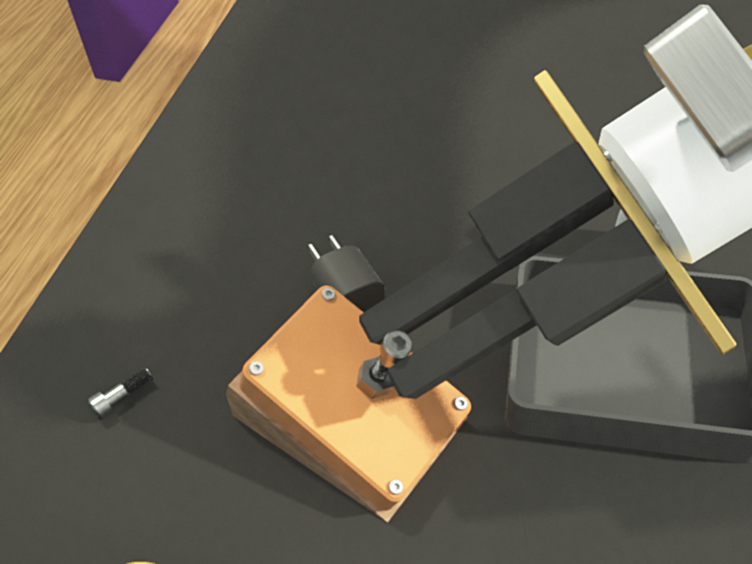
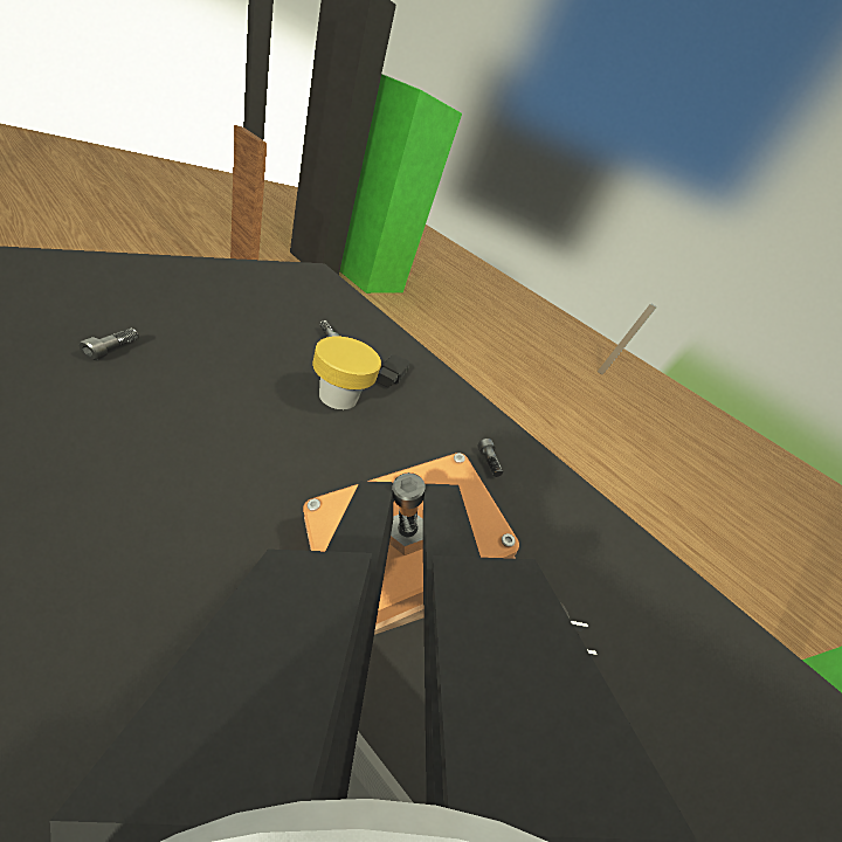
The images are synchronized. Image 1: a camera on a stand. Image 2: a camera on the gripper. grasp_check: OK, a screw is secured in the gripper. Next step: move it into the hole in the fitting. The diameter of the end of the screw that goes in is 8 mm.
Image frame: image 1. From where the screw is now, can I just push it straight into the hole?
Yes. It's lined up and straight, so slide it straight in.
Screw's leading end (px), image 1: (380,371)
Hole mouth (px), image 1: (378,373)
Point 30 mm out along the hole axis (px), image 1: (395,347)
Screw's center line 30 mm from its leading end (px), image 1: (397,344)
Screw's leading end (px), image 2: (408,524)
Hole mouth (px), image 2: (407,527)
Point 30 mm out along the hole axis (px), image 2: (408,491)
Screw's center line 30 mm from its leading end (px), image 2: (408,487)
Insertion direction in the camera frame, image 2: [-0.04, 0.68, 0.73]
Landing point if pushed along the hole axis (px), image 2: (408,527)
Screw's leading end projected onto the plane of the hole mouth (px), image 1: (378,373)
